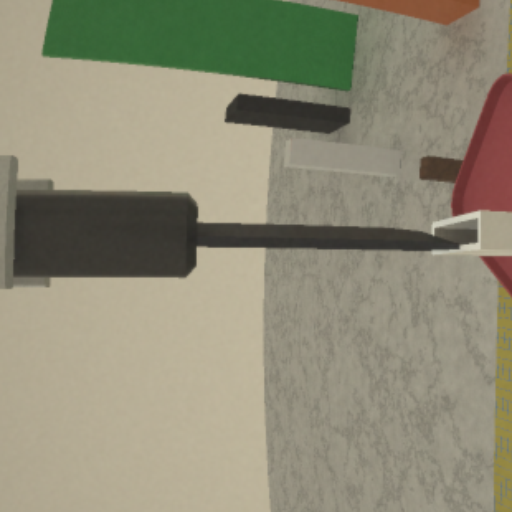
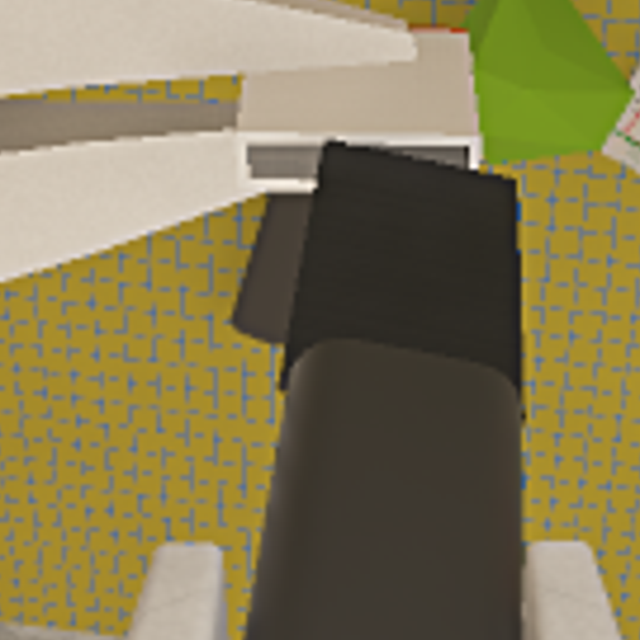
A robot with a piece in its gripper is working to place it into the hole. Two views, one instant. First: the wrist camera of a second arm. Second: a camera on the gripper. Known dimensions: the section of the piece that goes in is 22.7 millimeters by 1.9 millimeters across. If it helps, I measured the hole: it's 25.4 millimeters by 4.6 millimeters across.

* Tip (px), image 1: (439,239)
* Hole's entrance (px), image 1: (454,234)
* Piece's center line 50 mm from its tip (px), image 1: (198,233)
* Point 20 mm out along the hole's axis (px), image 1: (357,232)
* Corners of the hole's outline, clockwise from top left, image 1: (434,227), (478,217), (478,242), (433,248)
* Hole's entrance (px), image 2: (358,162)
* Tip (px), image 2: (420,161)
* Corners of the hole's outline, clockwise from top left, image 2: (246,142), (469,145), (468,182), (248,179)
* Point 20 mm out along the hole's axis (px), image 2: (357,246)
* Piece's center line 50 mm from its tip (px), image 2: (402,403)
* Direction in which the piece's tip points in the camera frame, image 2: [-0.02, -0.60, 0.80]
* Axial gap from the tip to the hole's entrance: 0.0008 m
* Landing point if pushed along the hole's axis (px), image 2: (420,158)
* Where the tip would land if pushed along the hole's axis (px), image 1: (442,239)
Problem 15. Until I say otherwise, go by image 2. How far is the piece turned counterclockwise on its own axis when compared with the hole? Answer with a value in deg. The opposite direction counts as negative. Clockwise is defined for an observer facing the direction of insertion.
-10.7
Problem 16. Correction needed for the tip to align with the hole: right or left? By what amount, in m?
Left, 0.0071 m
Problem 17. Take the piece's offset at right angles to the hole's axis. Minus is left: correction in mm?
-7.1 mm
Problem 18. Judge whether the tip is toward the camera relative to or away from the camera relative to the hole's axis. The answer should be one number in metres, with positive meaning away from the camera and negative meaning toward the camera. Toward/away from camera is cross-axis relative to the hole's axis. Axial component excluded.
-0.0004
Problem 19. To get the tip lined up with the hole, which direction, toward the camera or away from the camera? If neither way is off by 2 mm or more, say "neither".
neither
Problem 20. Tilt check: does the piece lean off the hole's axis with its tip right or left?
Right
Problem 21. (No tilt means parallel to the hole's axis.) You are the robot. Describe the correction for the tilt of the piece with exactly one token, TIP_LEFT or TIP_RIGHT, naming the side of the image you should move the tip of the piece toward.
TIP_LEFT
